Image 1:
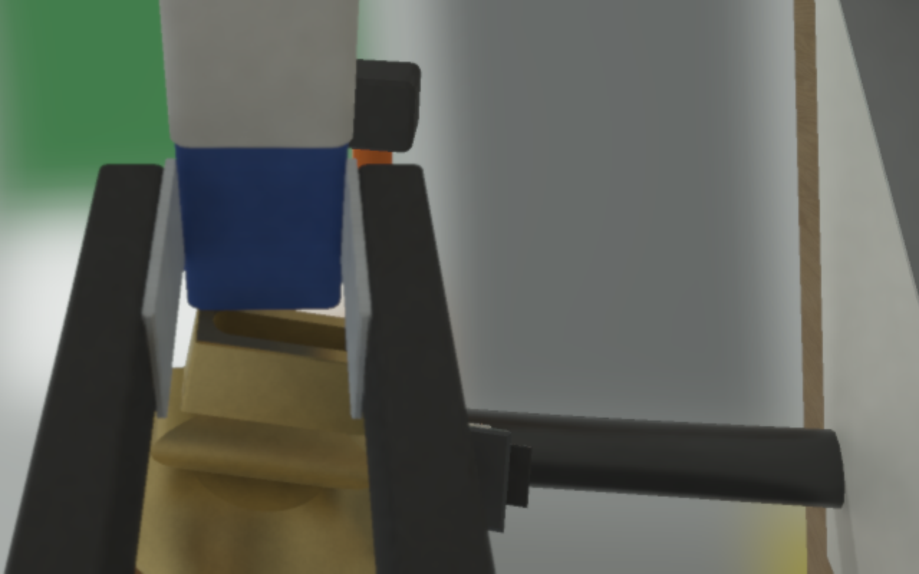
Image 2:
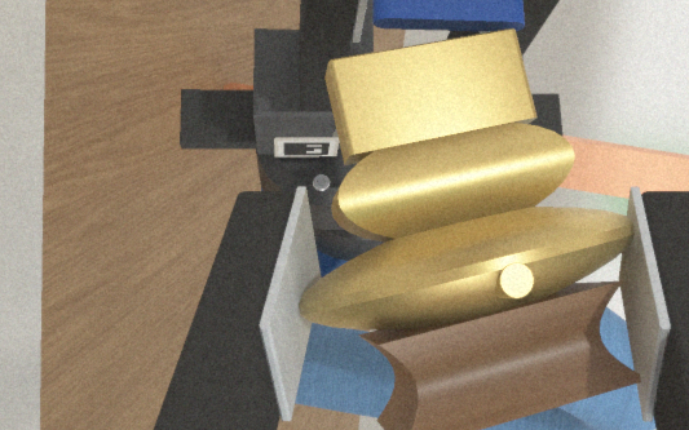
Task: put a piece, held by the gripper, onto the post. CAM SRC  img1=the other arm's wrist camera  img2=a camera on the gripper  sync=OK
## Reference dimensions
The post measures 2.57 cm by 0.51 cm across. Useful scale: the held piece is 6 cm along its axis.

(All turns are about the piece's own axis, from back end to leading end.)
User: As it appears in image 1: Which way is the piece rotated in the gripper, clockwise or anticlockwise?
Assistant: anticlockwise
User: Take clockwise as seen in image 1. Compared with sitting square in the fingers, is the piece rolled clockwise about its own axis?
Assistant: no
